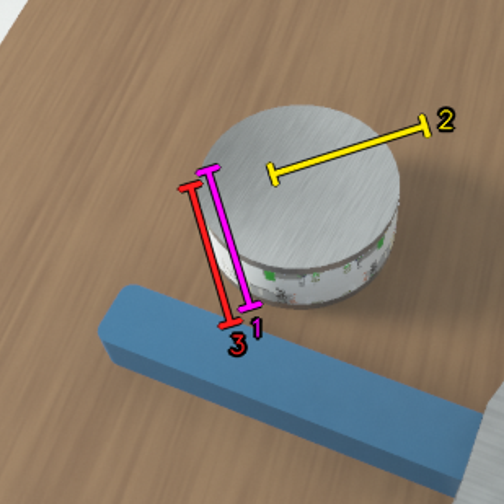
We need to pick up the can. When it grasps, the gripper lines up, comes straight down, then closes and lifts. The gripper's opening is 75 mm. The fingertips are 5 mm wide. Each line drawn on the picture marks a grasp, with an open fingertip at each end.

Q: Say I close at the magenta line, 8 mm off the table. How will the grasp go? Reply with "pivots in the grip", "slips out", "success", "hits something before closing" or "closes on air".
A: slips out
